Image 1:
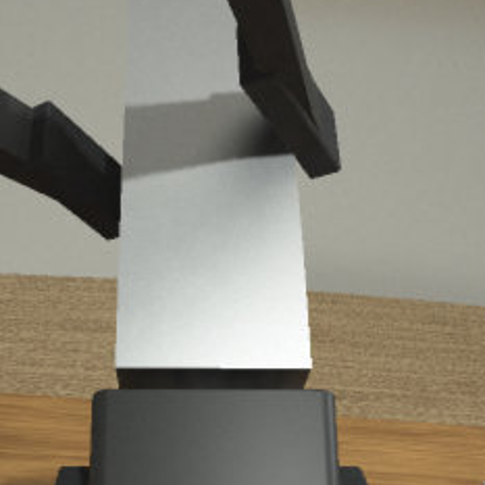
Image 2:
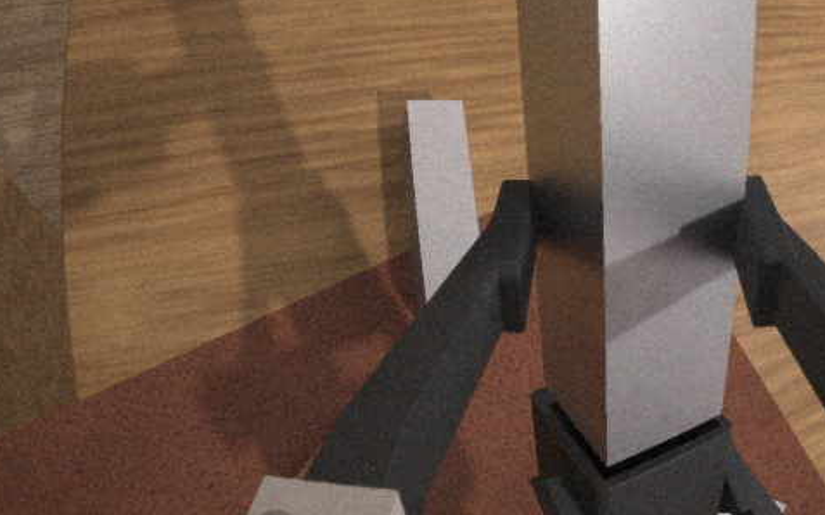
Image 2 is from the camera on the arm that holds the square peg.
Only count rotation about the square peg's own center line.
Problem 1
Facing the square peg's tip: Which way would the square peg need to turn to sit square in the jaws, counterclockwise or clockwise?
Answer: Counterclockwise
